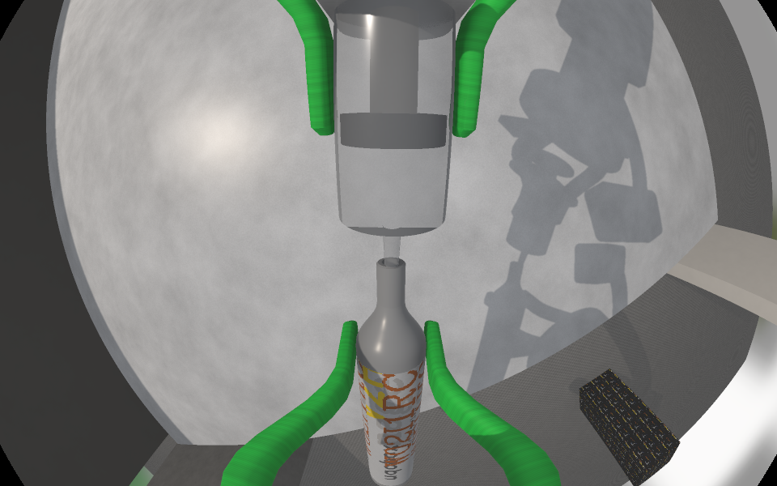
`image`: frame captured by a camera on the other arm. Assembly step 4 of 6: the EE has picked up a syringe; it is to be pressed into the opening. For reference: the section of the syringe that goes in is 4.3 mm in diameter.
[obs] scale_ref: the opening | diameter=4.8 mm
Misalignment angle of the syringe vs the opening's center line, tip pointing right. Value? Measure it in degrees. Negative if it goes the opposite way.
-1
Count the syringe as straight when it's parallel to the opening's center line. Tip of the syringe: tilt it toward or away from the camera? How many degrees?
Toward, 11°
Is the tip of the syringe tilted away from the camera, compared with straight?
Yes
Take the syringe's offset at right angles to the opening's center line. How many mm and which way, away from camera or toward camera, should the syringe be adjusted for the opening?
2.6 mm away from the camera.
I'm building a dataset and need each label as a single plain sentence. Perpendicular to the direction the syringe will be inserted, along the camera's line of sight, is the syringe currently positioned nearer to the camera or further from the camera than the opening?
It is positioned nearer to the camera.
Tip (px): (391, 263)
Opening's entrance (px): (390, 261)
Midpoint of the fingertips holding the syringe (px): (393, 129)
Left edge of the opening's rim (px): (381, 261)
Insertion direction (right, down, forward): [0.00, 0.96, 0.30]
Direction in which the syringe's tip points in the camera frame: [-0.01, 0.88, 0.47]
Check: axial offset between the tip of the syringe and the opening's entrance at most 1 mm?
Yes
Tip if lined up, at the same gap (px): (390, 260)
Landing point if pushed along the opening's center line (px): (391, 265)
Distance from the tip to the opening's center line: 2.6 mm
